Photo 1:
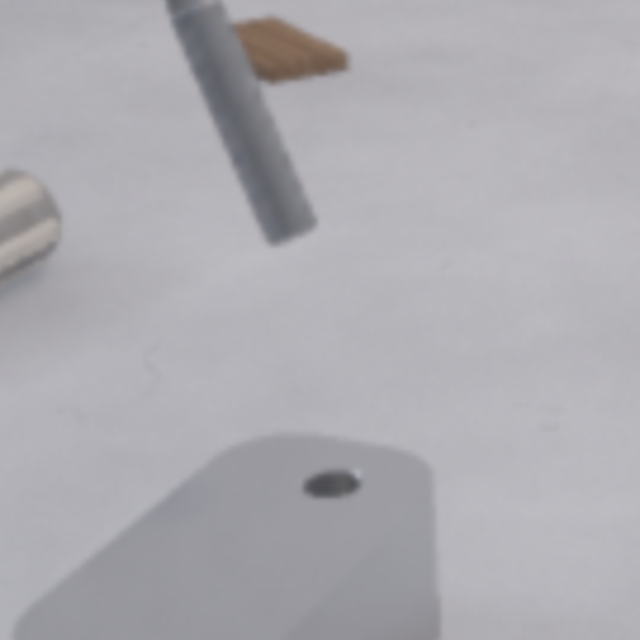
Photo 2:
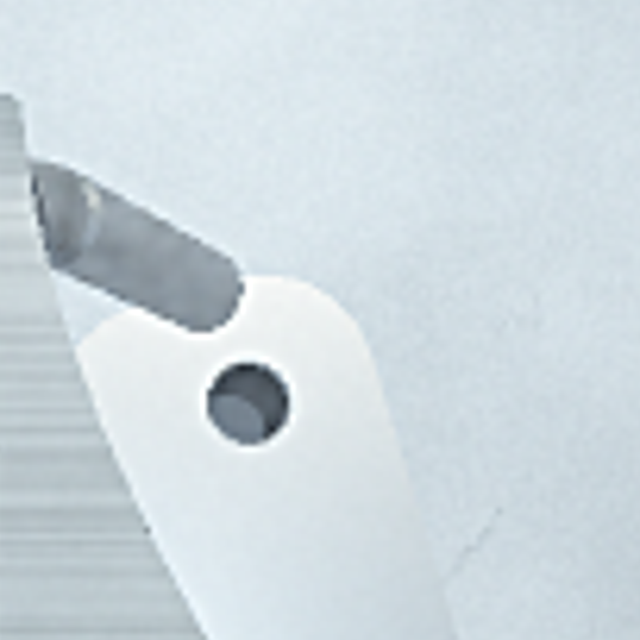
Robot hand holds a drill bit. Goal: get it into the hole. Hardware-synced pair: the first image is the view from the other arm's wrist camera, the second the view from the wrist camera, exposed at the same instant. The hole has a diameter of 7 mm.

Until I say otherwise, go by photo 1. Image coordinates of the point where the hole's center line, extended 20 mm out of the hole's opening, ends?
(319, 328)
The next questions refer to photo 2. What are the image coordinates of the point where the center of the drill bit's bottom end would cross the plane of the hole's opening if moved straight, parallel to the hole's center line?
(172, 363)
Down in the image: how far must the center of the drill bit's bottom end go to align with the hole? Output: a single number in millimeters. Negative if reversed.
3.6
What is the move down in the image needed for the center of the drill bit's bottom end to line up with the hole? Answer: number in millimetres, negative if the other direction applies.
3.6
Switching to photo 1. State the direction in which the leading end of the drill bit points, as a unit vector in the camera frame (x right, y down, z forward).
[0.38, 0.92, 0.14]
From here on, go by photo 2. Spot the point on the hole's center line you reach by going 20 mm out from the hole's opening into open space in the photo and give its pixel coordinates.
(279, 359)
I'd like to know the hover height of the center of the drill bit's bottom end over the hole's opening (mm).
28.4 mm
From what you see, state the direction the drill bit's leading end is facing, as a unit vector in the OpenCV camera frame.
[0.44, 0.25, 0.86]
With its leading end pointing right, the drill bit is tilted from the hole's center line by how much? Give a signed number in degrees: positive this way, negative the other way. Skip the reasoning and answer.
26
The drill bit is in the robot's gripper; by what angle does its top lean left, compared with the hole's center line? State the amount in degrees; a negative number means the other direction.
26
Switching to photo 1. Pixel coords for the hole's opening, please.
(331, 482)
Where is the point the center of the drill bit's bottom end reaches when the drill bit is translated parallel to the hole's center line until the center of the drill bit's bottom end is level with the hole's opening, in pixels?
(312, 457)
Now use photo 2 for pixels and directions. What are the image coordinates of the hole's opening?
(249, 402)
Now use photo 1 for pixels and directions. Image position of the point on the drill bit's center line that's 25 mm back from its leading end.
(207, 36)
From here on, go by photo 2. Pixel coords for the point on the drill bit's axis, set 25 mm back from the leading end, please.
(75, 226)
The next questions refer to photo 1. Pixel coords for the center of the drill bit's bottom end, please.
(294, 238)
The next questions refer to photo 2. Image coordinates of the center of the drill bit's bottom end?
(206, 292)
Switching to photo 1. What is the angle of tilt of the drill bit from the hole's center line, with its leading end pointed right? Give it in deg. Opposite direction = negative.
19
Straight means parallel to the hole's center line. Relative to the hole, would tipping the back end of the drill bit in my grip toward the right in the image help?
Yes
